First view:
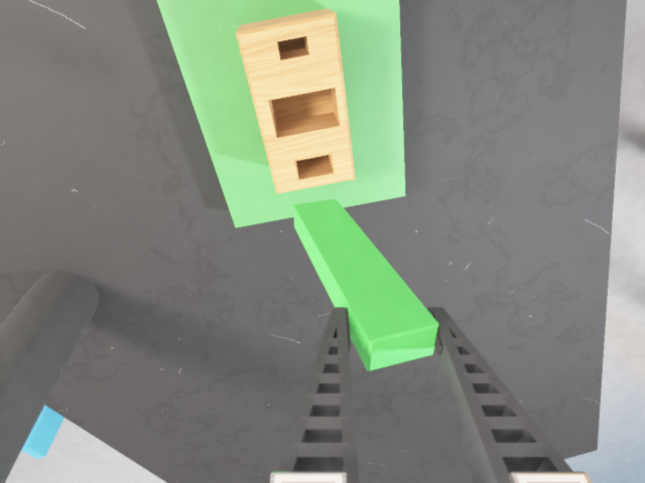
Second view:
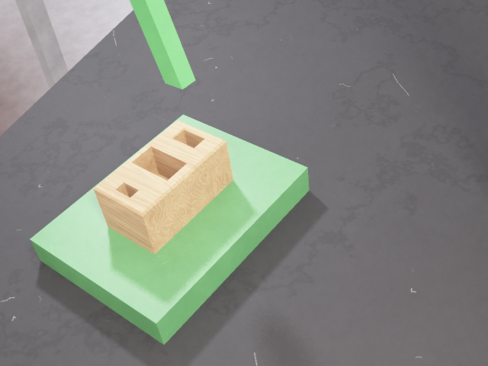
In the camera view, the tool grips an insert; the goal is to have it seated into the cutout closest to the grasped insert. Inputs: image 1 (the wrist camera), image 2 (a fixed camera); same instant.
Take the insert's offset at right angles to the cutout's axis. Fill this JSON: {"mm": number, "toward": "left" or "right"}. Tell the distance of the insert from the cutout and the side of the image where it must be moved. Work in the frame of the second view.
{"mm": 3, "toward": "left"}
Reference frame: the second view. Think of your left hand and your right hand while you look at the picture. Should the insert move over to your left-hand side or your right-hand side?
It should move over to the left-hand side.
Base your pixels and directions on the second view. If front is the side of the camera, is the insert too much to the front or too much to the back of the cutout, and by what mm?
Too much to the front, 4 mm.
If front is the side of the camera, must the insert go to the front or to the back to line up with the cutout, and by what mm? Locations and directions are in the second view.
To the back, 4 mm.
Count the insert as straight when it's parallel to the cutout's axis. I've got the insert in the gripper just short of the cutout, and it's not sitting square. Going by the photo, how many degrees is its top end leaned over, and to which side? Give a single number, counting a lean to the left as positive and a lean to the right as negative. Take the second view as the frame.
9°
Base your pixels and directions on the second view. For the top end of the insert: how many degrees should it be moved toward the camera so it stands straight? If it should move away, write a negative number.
+7°
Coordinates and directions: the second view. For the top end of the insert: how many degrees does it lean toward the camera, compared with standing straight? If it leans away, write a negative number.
-7°
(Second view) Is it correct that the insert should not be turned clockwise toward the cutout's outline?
Yes
